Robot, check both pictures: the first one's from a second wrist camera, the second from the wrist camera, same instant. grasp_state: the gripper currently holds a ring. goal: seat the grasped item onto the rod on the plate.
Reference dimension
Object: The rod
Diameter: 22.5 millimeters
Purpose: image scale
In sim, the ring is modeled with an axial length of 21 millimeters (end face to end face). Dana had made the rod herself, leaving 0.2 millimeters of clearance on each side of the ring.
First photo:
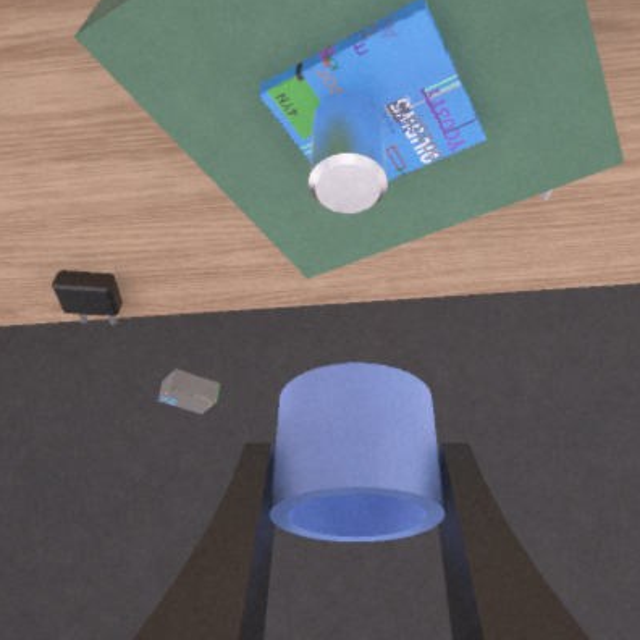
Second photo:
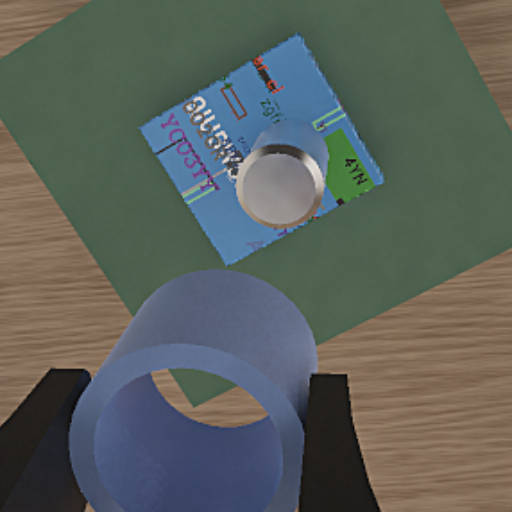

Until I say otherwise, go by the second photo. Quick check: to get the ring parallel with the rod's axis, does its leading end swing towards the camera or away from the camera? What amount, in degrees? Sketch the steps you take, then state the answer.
If it were straight, the ring would be seen about 33° from end-on
It's seen about 33° from end-on
Its back end leans 33 - 33 = 0°
Answer: 0°
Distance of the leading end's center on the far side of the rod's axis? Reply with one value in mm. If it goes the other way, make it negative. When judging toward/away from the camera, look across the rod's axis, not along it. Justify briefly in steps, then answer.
The second photo: leading end at [221, 359], rod at [278, 189]
The first photo: leading end at [355, 401], rod at [348, 189]
Let g be the gap along the axis, d the offset away from the second photo's camera, and s the offset to the right in the second photo
s ≈ 0.7 mm
In the second photo it looks 26.9 mm out along the axis: 0.32 g + 0.95 d - 0.01 s = 26.9
In the first photo it looks 40.7 mm out along the axis: 0.66 g - 0.7 d - 0.27 s = 40.7
Solving: g = 67.8 mm, d = 5.5 mm
Answer: +5.5
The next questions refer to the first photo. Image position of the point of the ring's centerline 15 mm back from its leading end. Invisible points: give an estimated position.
[356, 480]
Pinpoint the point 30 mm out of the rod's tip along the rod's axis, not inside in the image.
[348, 270]
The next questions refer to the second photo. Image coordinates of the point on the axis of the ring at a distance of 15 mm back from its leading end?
[199, 423]
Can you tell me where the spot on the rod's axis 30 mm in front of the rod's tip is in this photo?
[262, 232]
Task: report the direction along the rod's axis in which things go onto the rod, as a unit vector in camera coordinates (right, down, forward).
[0.07, -0.19, 0.98]
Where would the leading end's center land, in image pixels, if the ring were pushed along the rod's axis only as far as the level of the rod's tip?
[274, 210]
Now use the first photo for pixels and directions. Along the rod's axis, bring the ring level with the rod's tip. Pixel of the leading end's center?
[352, 174]
